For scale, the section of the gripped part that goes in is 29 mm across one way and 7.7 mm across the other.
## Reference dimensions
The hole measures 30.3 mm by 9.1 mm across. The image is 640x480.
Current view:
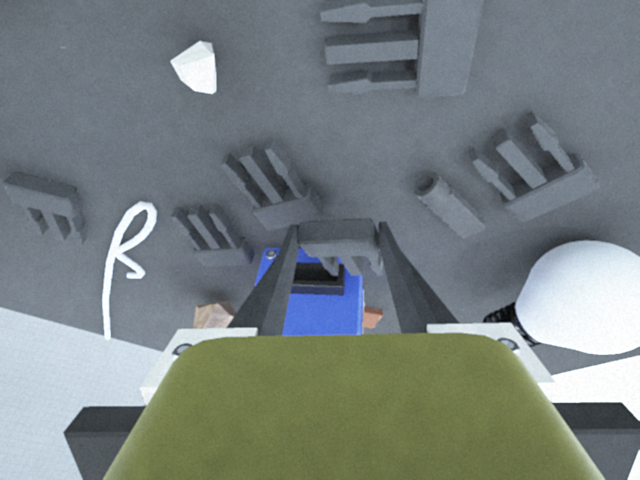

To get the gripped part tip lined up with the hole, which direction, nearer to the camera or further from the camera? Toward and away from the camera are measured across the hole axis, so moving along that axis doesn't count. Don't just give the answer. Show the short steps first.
Leading end at (357, 268), hole at (310, 273)
Gap along the axis ≈ 4.7 mm
Pushed straight in, it lands at (357, 273)
Its miss has a component of 6.9 px nearer to the camera
Scale that way ≈ 1.58 px/mm
Offset = 6.9 / 1.58 = 4.4 mm
Answer: further
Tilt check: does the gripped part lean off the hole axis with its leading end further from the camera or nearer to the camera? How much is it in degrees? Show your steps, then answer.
If it were straight, the gripped part would be seen about 34° from end-on
It's seen about 23° from end-on
Its rear end leans 34 - 23 = 11° nearer to the camera, so its leading end points further from the camera
Answer: further, 11 degrees
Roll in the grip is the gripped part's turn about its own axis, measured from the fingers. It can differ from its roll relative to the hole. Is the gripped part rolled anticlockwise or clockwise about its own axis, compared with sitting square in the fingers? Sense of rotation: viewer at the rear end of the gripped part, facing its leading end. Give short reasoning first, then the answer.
Across its leading end, its midline runs from (333, 268) to (382, 268)
Square in the fingers, that would run from (333, 271) to (382, 265)
So it's rolled about 6° clockwise
Answer: clockwise
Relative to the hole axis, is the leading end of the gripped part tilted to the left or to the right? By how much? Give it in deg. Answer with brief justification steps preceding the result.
Leading end at (357, 268)
30 mm back along its center line: (343, 245)
If it were straight, that would be at (355, 231)
The difference has a component of 14.4 px to the left
At about 2.22 px/mm, that's 14.4 / 2.22 = 6.5 mm
Its rear end leans asin(6.5 / 30) = 13° that way, so its leading end points to the right
Answer: right, 13 degrees
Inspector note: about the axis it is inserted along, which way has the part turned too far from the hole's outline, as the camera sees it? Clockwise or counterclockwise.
clockwise
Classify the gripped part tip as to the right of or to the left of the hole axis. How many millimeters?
right, 25.0 mm
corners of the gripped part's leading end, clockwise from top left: (333, 261), (382, 260), (382, 275), (332, 275)
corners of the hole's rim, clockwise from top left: (284, 265), (338, 267), (337, 281), (281, 279)
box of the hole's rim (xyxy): [281, 265, 338, 281]
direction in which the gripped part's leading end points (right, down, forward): [0.30, 0.43, 0.85]
